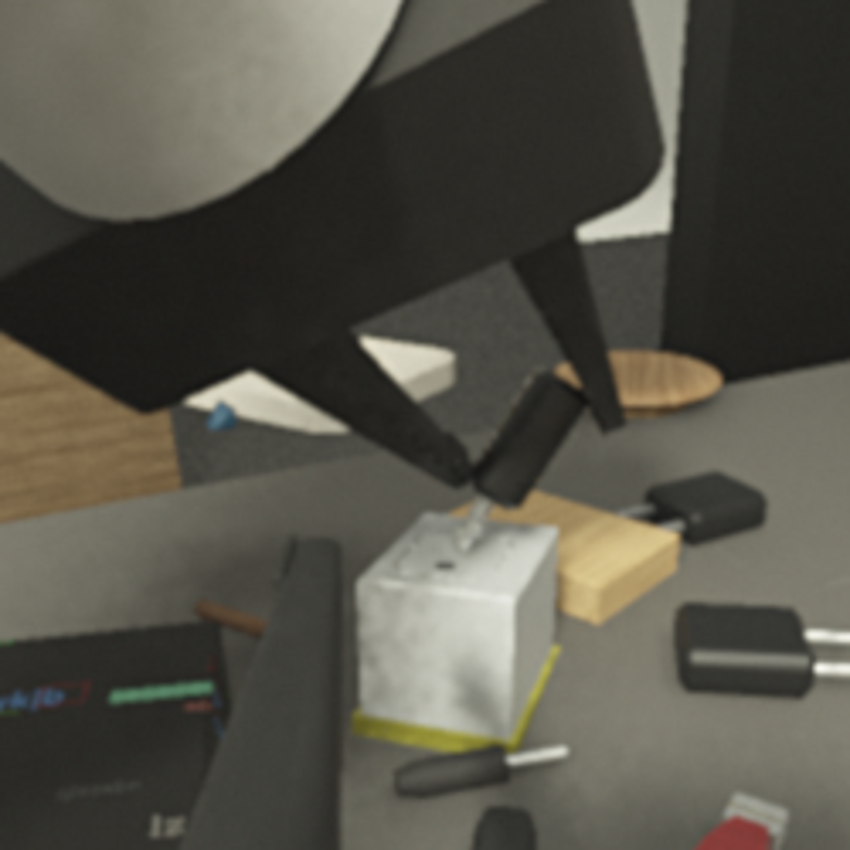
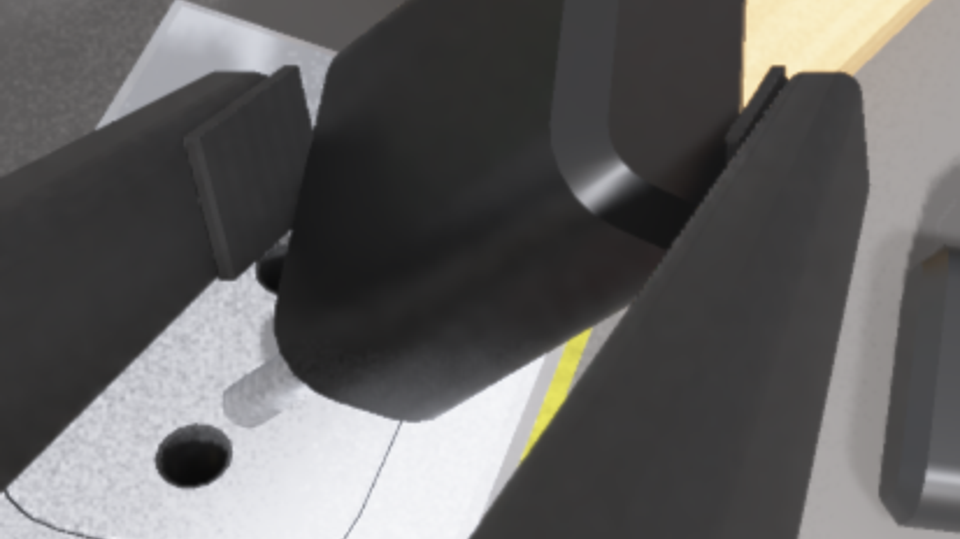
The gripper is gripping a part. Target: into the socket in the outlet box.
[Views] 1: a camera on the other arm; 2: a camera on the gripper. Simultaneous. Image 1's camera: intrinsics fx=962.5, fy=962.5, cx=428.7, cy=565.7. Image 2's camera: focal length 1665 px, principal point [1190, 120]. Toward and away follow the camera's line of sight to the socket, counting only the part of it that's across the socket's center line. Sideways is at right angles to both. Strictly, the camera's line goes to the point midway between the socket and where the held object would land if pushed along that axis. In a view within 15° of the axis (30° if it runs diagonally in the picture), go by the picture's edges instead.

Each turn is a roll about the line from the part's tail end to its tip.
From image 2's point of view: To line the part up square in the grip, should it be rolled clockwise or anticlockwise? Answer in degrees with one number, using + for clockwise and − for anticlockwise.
+13
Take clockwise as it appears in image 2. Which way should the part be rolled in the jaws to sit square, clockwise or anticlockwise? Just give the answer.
Clockwise
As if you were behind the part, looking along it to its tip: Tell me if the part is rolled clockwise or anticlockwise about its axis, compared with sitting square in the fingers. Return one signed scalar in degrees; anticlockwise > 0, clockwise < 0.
+13
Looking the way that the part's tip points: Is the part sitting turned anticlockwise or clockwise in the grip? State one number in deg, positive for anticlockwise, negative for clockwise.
+13
